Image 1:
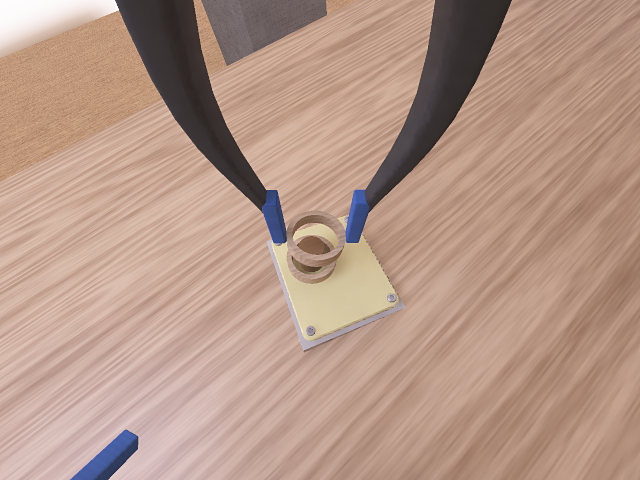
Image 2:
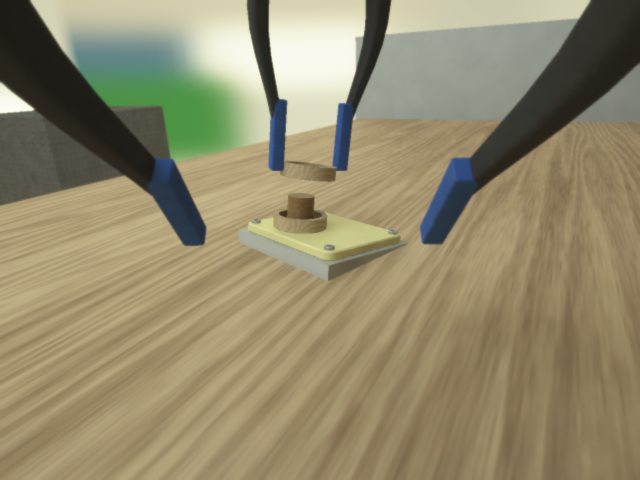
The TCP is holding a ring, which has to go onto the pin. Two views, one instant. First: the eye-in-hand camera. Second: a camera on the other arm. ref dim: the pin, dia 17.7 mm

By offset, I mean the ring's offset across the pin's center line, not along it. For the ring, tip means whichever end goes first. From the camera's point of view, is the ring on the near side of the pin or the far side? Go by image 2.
The near side.
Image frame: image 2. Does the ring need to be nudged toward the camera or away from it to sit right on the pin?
Away from it
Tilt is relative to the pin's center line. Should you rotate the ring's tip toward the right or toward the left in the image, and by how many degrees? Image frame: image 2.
Toward the right, 4°
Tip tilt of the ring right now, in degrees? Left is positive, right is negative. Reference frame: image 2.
+4°
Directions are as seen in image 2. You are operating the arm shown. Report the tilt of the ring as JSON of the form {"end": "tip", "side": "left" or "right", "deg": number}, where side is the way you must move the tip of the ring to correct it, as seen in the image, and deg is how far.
{"end": "tip", "side": "right", "deg": 4}
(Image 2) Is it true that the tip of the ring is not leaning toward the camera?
No
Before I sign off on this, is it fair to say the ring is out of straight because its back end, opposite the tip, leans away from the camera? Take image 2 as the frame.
Yes
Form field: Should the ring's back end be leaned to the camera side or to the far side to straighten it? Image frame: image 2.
The back end should be leaned 3° to the camera side.
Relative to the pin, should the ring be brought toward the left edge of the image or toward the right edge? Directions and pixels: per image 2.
It should be brought toward the left edge.
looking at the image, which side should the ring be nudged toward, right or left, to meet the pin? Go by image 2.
left
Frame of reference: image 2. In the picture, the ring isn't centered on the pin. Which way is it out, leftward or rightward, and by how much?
Rightward, 3.6 mm
